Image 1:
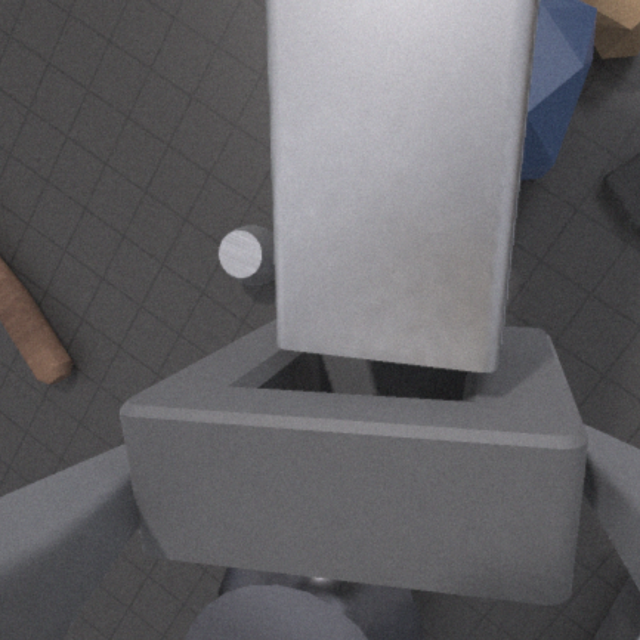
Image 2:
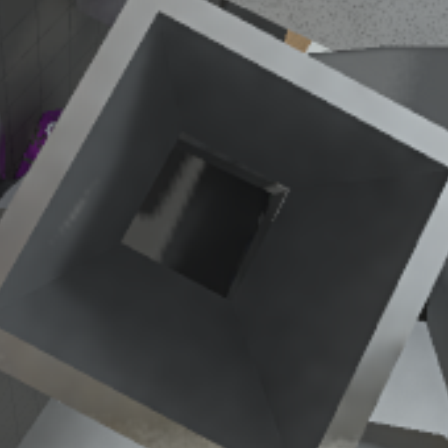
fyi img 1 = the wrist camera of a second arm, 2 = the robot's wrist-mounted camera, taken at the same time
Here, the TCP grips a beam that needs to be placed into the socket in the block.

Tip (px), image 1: [404, 330]
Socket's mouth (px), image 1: [375, 357]
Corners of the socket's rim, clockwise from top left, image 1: [246, 382], [317, 331], [471, 338], [460, 395]
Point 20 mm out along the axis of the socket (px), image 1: [373, 236]
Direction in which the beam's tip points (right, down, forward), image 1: [-0.05, 0.95, 0.32]
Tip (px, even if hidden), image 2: [206, 215]
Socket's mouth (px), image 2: [175, 230]
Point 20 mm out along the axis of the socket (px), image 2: [168, 237]
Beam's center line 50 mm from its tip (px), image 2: [210, 220]
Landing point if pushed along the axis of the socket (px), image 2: [207, 214]
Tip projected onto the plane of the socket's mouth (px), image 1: [404, 367]
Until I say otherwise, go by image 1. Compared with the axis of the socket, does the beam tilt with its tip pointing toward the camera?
No
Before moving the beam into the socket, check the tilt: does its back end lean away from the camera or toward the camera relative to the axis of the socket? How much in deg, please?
Toward, 2.0°
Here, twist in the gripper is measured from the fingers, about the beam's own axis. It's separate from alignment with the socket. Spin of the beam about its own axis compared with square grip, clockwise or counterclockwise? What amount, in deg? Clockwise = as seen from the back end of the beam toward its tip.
Clockwise, 28.2°
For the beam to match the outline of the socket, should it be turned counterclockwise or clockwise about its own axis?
Counterclockwise
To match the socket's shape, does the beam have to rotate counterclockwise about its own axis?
Yes
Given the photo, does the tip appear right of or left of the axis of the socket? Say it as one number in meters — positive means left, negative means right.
-0.0048
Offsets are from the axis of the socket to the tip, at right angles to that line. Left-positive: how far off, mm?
-4.8 mm
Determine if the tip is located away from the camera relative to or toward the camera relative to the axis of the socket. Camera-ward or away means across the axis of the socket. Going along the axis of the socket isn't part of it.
Toward
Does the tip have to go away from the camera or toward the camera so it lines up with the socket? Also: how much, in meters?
Away, 0.0055 m
